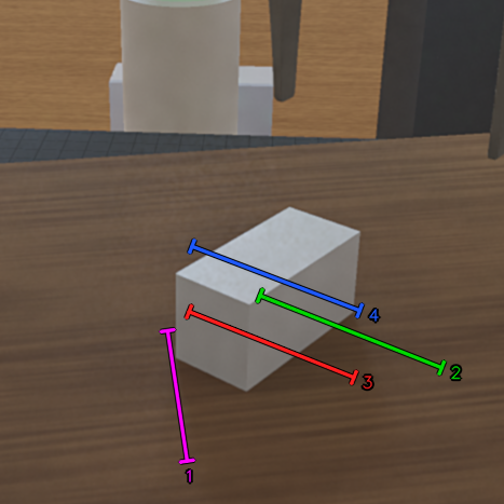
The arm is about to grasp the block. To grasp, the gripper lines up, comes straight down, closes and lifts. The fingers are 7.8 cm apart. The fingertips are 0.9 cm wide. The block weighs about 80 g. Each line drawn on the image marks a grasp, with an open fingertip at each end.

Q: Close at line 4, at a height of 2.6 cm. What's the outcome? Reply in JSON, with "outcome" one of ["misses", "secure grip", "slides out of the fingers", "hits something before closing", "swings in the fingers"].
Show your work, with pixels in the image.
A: Open fingertips: [192, 246] and [359, 310]
Way in: clear.
The fingers overlap it by 1.1 cm from their tips.
Width at the pads: 3.3 cm
Once gripped, the pads press on it head-on.
Weight: about 80 g
Center of mass: [269, 293], 0.1 cm horizontally from the middle of where it's gripped
The pads can hold that.
Answer: {"outcome": "secure grip"}
